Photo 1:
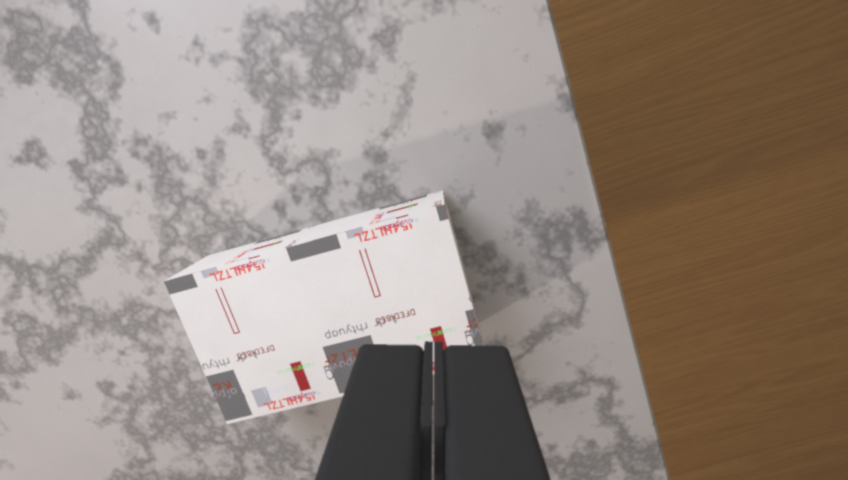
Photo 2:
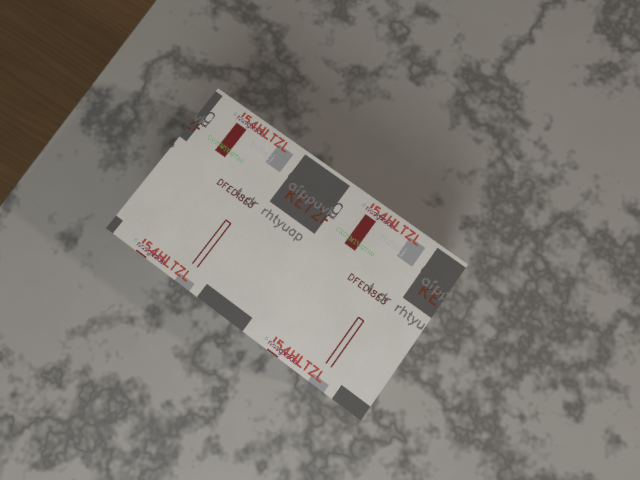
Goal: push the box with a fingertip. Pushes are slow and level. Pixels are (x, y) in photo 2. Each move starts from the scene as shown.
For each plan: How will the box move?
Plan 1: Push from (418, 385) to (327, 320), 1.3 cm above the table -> It slides, and turns clockwise by about 10° (seen from above).
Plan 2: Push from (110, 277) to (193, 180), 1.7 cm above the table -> It slides, and turns clockwise by about 25° (seen from above).
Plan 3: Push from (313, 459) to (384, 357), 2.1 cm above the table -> It slides, and turns counterclockwise by about 20° (seen from above).
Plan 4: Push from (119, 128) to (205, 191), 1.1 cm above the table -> It slides along with almost no turn.
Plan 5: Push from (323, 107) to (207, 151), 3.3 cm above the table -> It slides, and turns counterclockwise by about 25° (seen from above).
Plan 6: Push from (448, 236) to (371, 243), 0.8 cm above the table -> It slides, and turns clockwise by about 15° (seen from above).
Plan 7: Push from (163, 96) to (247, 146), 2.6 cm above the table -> It slides, and turns clockwise by about 10° (seen from above).
